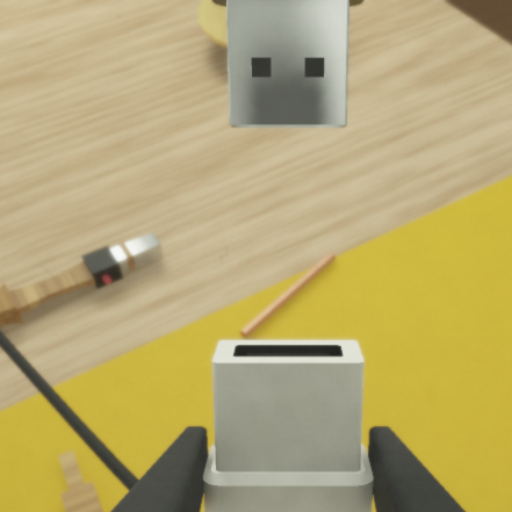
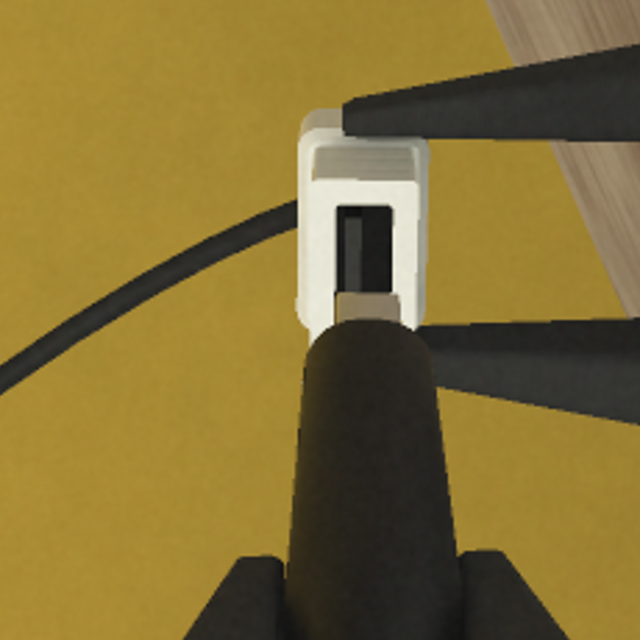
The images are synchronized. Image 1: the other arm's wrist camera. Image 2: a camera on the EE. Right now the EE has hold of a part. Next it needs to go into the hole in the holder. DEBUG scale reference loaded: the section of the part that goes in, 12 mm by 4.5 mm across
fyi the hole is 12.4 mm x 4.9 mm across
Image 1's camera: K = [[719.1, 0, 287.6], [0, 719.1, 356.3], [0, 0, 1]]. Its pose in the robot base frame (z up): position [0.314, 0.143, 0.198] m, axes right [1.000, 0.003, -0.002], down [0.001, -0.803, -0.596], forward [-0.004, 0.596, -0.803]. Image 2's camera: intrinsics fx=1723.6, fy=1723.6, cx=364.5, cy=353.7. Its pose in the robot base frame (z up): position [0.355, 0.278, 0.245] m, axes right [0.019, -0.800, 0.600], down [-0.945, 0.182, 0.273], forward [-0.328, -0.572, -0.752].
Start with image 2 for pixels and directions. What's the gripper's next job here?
It's lined up and straight, so guide it straight in.
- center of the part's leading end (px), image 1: [287, 127]
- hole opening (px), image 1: [288, 350]
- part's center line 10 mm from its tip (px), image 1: [287, 23]
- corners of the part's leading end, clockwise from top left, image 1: [228, 127], [347, 127], [343, 128], [232, 128]
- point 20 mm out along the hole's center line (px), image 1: [288, 170]
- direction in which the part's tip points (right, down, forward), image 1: [0.00, 0.96, 0.29]
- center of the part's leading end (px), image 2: [366, 371]
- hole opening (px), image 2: [363, 275]
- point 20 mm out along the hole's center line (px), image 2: [365, 352]
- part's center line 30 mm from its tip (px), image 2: [369, 554]
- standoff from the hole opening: 24 mm
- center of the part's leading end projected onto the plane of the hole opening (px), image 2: [363, 275]
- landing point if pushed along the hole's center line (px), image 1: [287, 350]
